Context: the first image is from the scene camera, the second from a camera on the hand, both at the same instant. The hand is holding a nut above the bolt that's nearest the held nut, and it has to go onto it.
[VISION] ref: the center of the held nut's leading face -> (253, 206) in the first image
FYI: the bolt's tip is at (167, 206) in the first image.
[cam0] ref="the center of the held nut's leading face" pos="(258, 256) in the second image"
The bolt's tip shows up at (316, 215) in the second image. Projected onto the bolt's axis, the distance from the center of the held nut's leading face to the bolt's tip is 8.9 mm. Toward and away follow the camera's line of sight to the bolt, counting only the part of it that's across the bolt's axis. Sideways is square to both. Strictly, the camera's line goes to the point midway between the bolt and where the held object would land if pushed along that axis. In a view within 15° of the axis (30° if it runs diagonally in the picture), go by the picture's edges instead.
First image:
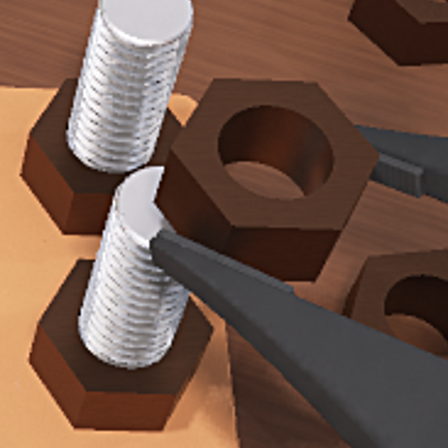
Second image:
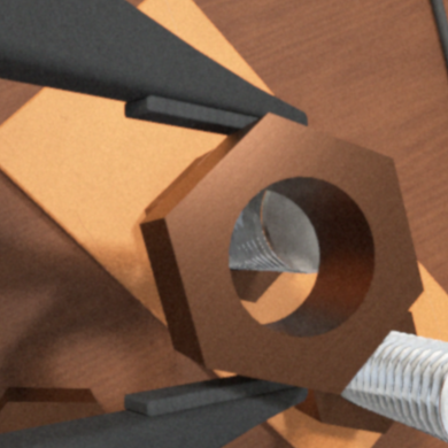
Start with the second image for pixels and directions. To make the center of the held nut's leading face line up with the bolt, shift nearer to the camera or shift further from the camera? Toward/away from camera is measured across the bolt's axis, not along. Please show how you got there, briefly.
The second image: leading end at (258, 256), bolt at (316, 215)
The first image: leading end at (253, 206), bolt at (167, 206)
Let g be the gap along the axis, d the offset away from the second image's camera, and s the offset downward in the second image
s ≈ 7.0 mm
In the second image it looks -11.3 mm out along the axis: 0.43 g + 0.9 d - 0.06 s = -11.3
In the first image it looks 5.8 mm out along the axis: 0.59 g + 0.29 d + 0.75 s = 5.8
Solving: g = 9.0 mm, d = -16.4 mm
Answer: Further
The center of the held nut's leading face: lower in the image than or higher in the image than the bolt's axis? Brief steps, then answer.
Leading end at (258, 256), bolt at (316, 215)
Gap along the axis ≈ 8.9 mm
Pushed straight on, it lands at (242, 256)
Its miss has a component of 35.2 px toward the bottom of the picture
Scale that way ≈ 5.06 px/mm
Offset = 35.2 / 5.06 = 7.0 mm
Answer: Lower
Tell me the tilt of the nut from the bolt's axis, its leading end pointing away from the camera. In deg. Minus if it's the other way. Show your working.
Leading end at (258, 256)
20 mm back along its center line: (304, 256)
If it were straight, that would be at (303, 257)
The difference has a component of 0.8 px further from the camera
At about 6.0 px/mm, that's 0.8 / 6.0 = 0.1 mm
Its rear end leans asin(0.1 / 20) = 0° that way
Answer: 0
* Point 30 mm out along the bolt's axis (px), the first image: (194, 125)
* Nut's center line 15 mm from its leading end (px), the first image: (269, 166)
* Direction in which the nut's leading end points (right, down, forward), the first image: [-0.04, 0.56, 0.83]
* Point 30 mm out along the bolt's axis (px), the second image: (396, 205)
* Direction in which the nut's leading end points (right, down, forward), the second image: [-0.38, 0.00, 0.92]
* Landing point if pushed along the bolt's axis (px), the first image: (244, 229)
